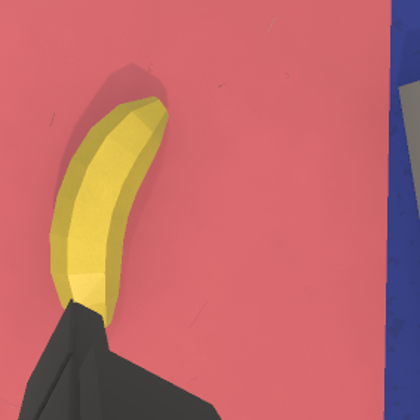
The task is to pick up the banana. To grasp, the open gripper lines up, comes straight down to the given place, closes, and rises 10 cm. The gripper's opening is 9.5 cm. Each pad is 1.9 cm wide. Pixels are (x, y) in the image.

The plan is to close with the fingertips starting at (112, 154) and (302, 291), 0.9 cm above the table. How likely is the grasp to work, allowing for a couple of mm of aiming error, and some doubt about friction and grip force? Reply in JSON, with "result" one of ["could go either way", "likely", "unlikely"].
{"result": "unlikely"}
